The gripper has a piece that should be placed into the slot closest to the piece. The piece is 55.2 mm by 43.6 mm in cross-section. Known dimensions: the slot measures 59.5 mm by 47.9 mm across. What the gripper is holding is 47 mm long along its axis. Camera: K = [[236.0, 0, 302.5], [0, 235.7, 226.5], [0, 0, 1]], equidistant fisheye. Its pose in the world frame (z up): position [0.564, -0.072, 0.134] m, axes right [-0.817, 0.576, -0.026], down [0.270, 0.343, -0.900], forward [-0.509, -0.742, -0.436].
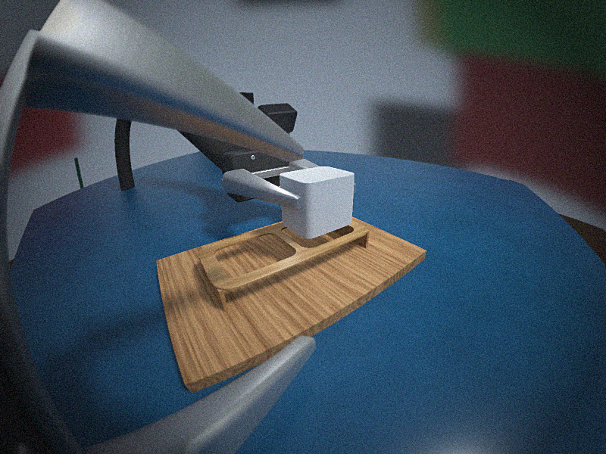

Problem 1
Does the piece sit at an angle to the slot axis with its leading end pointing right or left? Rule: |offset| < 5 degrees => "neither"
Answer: neither

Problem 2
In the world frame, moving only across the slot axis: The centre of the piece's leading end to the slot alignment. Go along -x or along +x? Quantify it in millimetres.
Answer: 0.2 mm +x

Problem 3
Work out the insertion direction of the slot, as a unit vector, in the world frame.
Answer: [0.00, 0.00, -1.00]

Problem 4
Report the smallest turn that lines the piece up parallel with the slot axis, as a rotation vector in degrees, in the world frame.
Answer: [0, 0, 0]

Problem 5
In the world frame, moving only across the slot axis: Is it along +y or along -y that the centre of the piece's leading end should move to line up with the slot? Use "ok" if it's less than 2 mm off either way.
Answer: ok

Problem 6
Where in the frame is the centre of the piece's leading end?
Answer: (317, 222)

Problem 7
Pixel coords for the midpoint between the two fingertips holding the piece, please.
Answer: (329, 195)

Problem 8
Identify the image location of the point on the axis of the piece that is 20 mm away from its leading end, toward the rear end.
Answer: (317, 202)

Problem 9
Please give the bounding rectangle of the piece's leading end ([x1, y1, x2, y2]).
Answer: [279, 209, 354, 240]

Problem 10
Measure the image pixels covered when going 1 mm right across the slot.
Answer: 1.1

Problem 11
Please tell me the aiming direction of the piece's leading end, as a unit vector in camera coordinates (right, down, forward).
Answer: [0.03, 0.90, 0.44]

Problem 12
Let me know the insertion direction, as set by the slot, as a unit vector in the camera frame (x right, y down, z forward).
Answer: [0.03, 0.90, 0.44]

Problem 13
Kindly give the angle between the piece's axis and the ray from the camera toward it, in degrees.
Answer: 65

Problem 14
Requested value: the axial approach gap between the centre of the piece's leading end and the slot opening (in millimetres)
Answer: 6.6
